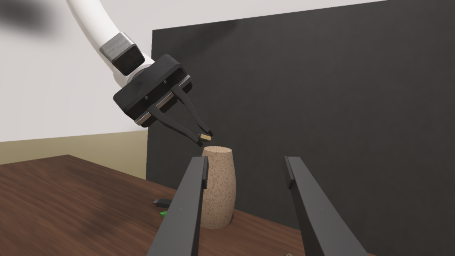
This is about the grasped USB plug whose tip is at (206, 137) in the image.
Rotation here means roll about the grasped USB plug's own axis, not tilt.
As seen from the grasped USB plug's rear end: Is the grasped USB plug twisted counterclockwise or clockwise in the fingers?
Clockwise
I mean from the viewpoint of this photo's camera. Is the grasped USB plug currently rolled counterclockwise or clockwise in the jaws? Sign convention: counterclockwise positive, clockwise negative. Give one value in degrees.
30
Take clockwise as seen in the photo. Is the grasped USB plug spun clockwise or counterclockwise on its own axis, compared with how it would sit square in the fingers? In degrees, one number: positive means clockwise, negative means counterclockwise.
-30
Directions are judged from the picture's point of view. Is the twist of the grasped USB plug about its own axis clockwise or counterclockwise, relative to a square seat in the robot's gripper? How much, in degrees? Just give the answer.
Counterclockwise, 30 degrees
